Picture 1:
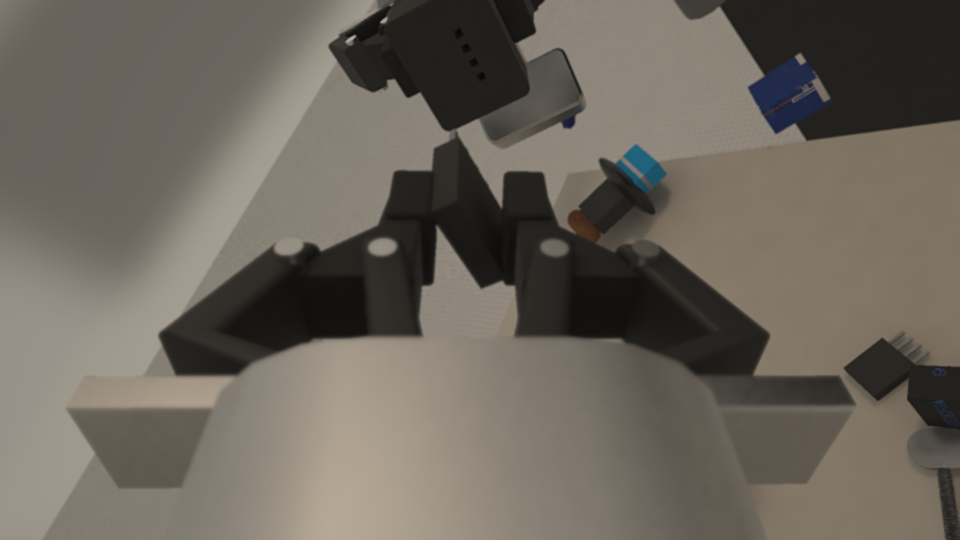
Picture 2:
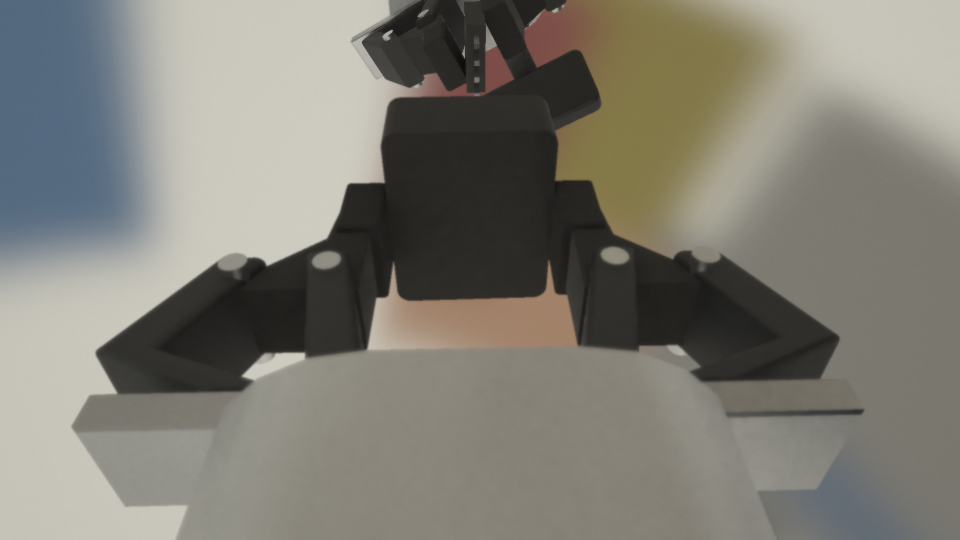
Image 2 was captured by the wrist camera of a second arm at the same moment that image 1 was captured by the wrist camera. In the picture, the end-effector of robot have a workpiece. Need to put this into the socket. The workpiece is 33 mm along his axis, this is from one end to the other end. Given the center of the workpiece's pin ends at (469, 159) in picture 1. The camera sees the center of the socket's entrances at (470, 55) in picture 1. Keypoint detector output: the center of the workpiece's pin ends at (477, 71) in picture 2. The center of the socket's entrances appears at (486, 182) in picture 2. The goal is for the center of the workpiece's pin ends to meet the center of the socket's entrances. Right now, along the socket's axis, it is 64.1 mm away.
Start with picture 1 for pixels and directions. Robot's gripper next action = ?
It's lined up and straight, so slide it straight in.

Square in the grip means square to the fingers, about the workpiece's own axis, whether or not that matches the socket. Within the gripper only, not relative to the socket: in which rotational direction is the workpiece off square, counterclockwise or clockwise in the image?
Counterclockwise

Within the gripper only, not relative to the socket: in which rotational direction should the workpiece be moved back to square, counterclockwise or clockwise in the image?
Clockwise
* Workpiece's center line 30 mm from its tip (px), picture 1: (469, 237)
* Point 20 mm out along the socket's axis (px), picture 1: (470, 82)
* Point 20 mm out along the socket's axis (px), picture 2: (482, 139)
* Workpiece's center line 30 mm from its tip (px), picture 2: (473, 37)
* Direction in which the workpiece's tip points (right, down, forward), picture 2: [0.05, 0.63, -0.77]
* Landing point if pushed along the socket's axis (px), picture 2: (487, 183)
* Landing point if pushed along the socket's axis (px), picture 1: (470, 54)
